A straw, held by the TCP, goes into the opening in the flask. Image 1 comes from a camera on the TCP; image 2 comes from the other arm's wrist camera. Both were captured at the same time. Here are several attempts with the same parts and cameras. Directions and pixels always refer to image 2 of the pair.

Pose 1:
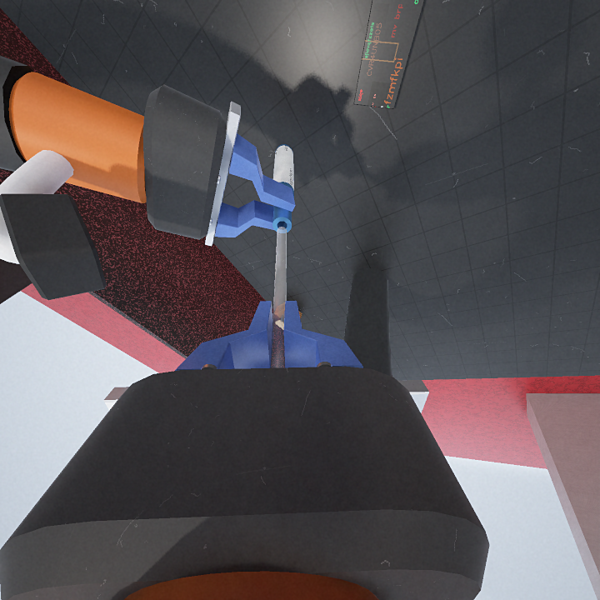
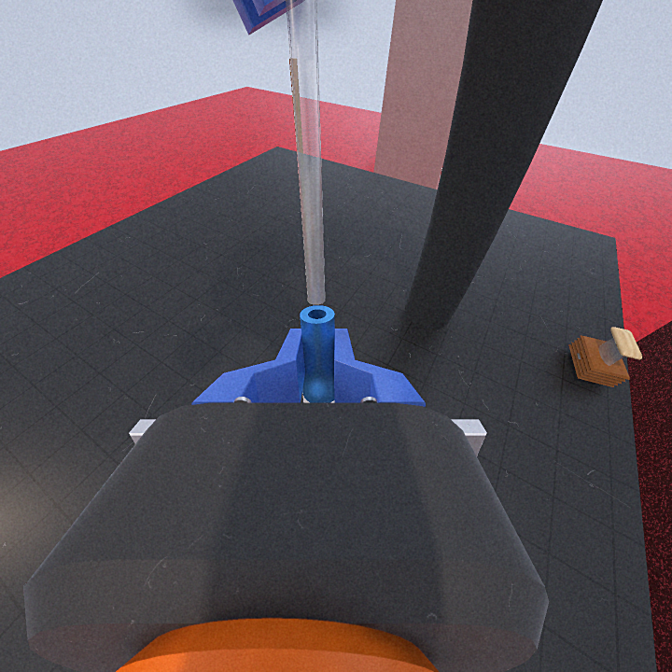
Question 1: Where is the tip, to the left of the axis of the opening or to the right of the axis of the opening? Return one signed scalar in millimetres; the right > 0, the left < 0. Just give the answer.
0.0
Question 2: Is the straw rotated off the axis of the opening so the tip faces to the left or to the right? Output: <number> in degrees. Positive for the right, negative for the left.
0
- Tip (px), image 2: [316, 300]
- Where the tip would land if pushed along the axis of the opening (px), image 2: [317, 314]
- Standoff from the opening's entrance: 6.6 mm

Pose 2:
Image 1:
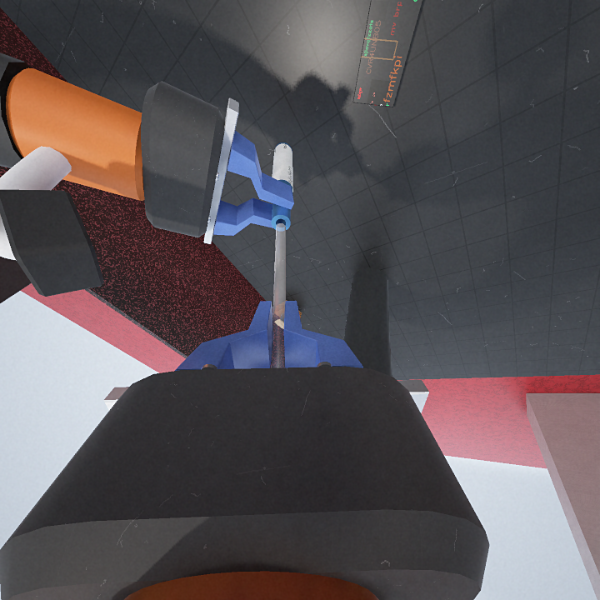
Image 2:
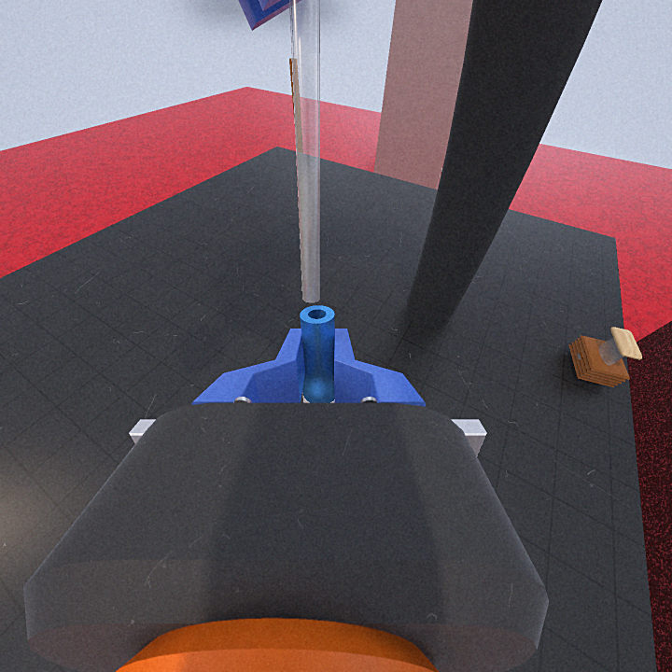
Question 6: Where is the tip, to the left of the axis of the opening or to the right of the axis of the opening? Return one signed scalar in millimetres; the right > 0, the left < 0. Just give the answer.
-2.1
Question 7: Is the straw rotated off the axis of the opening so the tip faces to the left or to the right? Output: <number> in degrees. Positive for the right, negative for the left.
-2
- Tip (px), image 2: [311, 298]
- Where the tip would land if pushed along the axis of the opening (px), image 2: [312, 314]
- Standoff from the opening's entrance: 7.8 mm
